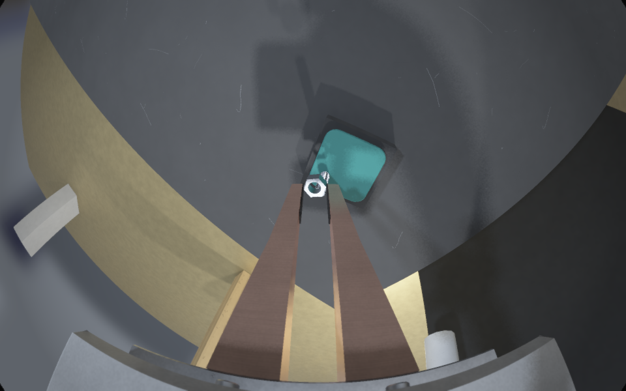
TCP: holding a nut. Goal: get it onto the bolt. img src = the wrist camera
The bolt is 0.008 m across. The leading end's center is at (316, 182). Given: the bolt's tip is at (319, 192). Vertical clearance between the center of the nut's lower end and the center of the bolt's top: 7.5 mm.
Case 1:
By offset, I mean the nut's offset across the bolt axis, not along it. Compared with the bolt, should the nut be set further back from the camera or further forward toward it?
Further back
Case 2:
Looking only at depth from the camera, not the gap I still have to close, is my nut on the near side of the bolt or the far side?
It's on the near side.
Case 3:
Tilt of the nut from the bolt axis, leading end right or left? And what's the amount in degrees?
Left, 2°
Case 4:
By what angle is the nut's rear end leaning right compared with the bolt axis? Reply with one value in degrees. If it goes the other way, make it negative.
2
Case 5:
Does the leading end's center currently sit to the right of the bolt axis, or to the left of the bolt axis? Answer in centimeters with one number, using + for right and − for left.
-0.4
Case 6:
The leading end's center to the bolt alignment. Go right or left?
Right
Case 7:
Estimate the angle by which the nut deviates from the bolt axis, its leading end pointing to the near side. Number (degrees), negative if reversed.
1
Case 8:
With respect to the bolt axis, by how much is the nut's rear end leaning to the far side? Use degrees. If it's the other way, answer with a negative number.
1
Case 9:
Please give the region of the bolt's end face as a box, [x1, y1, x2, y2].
[314, 187, 324, 197]
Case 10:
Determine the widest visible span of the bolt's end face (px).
11 px
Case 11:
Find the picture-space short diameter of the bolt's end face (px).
9 px
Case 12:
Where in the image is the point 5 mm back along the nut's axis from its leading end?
(314, 186)
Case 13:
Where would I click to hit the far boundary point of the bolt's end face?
(317, 196)
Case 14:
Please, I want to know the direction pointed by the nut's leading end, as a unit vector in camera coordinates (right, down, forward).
[0.15, -0.52, 0.84]
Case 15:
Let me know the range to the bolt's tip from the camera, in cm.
16.0 cm
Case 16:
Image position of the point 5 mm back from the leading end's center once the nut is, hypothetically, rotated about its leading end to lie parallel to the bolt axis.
(314, 186)
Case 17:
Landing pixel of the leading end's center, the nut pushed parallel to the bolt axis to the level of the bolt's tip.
(317, 177)
